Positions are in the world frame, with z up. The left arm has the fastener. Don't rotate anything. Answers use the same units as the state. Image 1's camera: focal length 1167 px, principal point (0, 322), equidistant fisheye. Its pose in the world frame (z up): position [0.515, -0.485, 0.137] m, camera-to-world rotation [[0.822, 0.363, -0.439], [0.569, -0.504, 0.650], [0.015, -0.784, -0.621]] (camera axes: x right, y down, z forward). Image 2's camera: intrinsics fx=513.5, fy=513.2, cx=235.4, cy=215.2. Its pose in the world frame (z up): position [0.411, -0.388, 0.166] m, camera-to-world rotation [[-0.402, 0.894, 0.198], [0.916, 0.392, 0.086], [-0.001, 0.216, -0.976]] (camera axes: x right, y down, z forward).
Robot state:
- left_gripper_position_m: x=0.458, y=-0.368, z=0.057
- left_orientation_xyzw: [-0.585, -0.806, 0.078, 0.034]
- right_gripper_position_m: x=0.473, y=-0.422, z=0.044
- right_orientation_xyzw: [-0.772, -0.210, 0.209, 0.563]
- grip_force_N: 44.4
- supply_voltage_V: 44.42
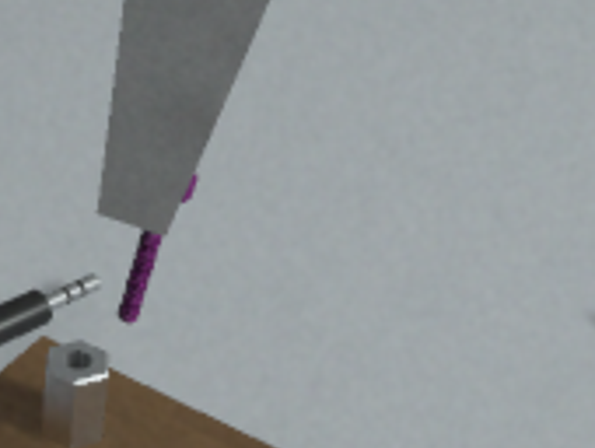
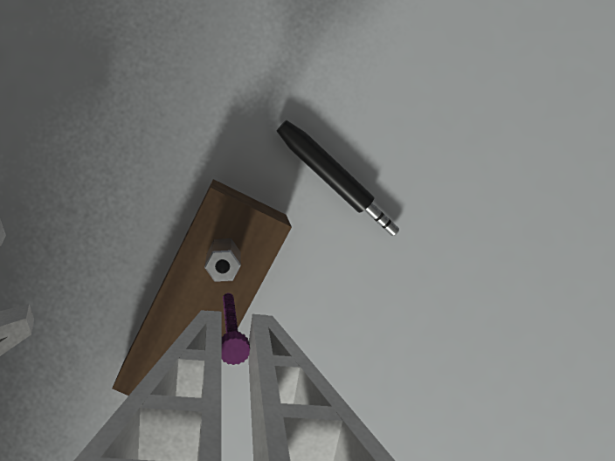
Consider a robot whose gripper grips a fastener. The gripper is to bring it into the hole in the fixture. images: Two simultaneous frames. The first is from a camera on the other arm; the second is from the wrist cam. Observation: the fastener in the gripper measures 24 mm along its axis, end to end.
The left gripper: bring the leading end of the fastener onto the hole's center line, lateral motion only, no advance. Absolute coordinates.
x=0.453, y=-0.372, z=0.057

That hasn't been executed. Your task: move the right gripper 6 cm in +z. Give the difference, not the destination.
x=0.000, y=0.000, z=0.060
